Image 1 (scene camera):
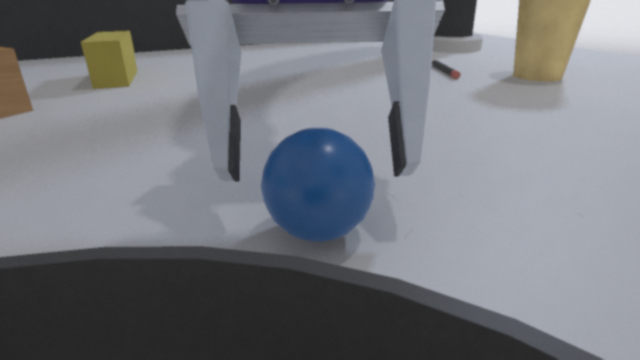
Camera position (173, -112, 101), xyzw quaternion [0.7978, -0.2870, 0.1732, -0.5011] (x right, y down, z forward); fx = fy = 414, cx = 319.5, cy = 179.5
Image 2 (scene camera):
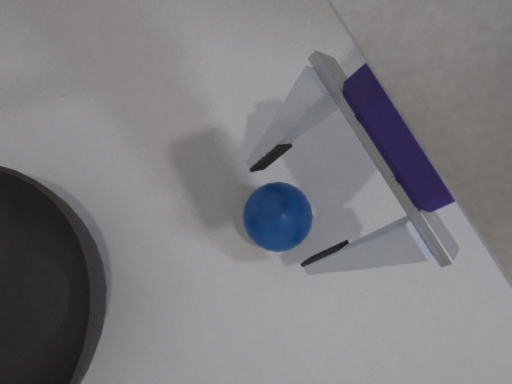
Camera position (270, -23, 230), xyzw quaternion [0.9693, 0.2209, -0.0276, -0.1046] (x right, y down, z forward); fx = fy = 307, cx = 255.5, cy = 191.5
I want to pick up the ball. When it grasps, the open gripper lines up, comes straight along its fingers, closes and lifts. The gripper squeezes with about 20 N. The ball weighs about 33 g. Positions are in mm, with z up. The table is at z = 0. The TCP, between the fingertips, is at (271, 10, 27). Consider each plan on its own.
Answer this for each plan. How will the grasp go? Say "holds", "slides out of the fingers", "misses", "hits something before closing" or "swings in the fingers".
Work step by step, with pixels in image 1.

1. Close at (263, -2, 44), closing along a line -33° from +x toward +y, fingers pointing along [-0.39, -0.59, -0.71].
Open fingertips: (228, 153) and (409, 145)
Their height above the table: 44 mm
Way in: clear.
The fingers overlap it by 12 mm from their tips.
They meet a corner or a slope.
That's too steep for friction to hold.
Answer: slides out of the fingers

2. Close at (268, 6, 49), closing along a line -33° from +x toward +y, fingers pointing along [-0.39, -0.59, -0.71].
Open fingertips: (229, 131) and (403, 124)
Their height above the table: 49 mm
Way in: clear.
The fingers overlap it by 4 mm from their tips.
They meet a corner or a slope.
That's too steep for friction to hold.
Answer: slides out of the fingers

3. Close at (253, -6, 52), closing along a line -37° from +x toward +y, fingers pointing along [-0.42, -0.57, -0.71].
Open fingertips: (206, 141) and (403, 136)
Their height above the table: 52 mm
Way in: clear.
Between the pads: nothing. They close 5 mm to the side of it.
Answer: misses

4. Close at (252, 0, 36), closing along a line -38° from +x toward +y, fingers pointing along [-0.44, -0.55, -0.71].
Open fingertips: (202, 176) and (386, 173)
Their height above the table: 36 mm
Way in: clear.
The fingers overlap it by 22 mm from their tips.
They meet a corner or a slope.
That's too steep for friction to hold.
Answer: slides out of the fingers
